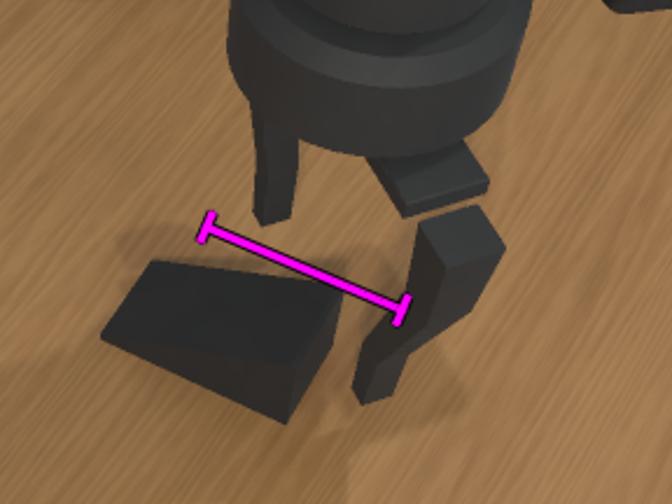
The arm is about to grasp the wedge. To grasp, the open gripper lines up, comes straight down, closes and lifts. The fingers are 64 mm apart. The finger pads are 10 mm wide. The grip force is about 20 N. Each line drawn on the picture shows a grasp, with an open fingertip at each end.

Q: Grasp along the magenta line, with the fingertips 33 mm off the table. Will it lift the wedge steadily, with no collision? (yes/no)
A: no
